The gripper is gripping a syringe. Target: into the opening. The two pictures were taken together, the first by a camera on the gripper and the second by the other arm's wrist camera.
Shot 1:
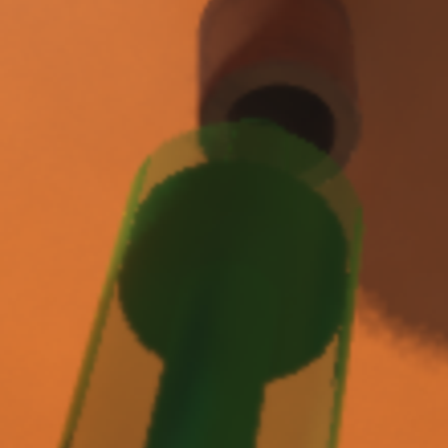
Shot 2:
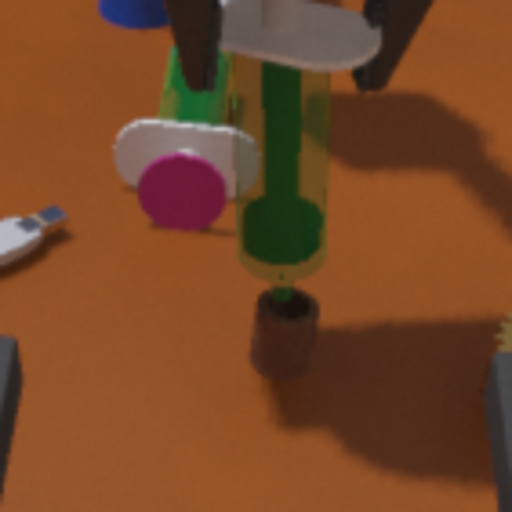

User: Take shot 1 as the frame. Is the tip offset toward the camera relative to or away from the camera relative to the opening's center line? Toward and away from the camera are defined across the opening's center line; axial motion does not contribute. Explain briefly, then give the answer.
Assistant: Shot 1: tip at [260, 140], opening at [280, 131]
Shot 2: tip at [281, 294], opening at [288, 304]
Let g be the gap along the axis, d the offset away from shot 1's camera, and s the offset to the right in shot 1
s ≈ -1.6 mm
In shot 1 it looks 0.6 mm out along the axis: 0.56 g + 0.83 d + 0.01 s = 0.6
In shot 2 it looks 1.9 mm out along the axis: 0.78 g - 0.57 d + 0.25 s = 1.9
Solving: g = 2.3 mm, d = -0.8 mm
=> toward

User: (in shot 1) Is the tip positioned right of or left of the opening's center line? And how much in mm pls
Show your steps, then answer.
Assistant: Tip at [260, 140], opening at [280, 131]
Gap along the axis ≈ 2.3 mm
Pushed straight in, it lands at [259, 124]
Its miss has a component of 19.8 px left
Scale that way ≈ 12.17 px/mm
Offset = 19.8 / 12.17 = 1.6 mm
=> left, 1.6 mm

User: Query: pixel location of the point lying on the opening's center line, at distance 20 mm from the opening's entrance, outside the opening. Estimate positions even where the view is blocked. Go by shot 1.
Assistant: [287, 282]

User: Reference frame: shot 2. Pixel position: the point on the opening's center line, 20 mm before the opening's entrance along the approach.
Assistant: [301, 229]

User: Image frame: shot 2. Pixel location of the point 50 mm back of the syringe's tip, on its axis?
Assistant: [281, 91]

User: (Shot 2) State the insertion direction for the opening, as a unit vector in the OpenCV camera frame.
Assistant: [-0.10, 0.79, 0.61]

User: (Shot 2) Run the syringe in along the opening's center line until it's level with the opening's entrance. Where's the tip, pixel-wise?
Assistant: [280, 303]
